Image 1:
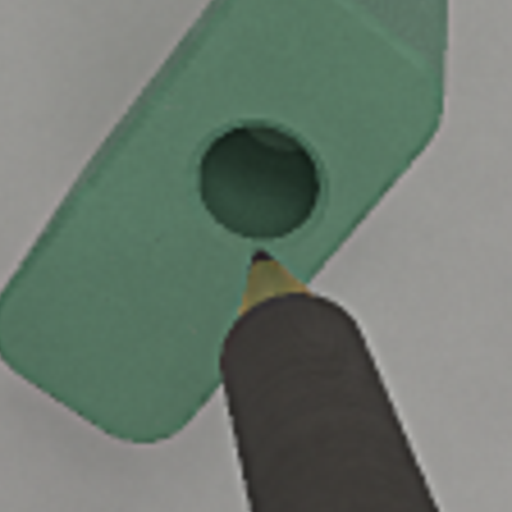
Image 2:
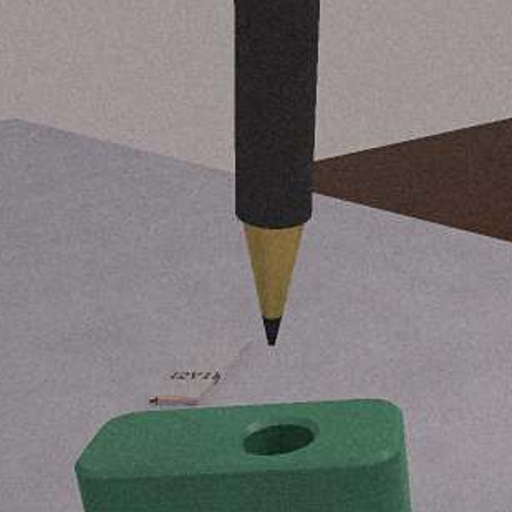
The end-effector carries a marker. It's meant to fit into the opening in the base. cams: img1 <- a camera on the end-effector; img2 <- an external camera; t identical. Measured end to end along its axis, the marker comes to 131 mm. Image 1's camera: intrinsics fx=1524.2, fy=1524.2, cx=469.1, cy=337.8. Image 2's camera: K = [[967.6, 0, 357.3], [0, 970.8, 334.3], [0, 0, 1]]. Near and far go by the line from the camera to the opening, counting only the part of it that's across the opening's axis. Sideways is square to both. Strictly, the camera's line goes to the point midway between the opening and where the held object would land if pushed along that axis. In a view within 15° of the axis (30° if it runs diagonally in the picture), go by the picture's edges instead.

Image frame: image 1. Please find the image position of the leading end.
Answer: (259, 254)
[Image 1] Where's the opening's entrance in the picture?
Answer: (257, 187)
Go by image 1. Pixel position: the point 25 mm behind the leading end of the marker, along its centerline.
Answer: (282, 325)
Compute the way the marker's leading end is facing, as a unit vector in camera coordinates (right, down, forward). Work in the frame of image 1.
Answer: [-0.24, -0.41, 0.88]
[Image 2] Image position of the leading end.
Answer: (271, 344)
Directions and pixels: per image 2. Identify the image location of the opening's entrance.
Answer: (277, 434)
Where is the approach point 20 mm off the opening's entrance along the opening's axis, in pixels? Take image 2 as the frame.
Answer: (267, 364)
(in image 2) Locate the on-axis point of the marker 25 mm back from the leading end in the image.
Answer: (273, 253)
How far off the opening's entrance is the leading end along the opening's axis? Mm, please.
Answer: 26.4 mm
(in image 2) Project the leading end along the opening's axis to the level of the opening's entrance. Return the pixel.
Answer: (284, 439)
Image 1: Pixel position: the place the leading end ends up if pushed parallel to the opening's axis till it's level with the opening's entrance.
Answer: (280, 187)
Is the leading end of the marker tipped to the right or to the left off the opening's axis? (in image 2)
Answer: Left
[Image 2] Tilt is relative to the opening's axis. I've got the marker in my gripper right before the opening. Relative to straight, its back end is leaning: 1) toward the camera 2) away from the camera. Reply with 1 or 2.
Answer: 1
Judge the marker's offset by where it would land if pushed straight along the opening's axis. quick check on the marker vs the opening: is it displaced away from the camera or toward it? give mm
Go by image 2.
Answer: toward the camera, 3.2 mm
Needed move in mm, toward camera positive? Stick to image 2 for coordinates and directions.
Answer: -3.2 mm
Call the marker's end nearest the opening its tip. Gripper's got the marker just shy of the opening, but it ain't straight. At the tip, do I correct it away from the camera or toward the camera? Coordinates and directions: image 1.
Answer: Toward
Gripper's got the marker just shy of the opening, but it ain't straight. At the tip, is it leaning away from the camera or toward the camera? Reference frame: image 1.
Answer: Away
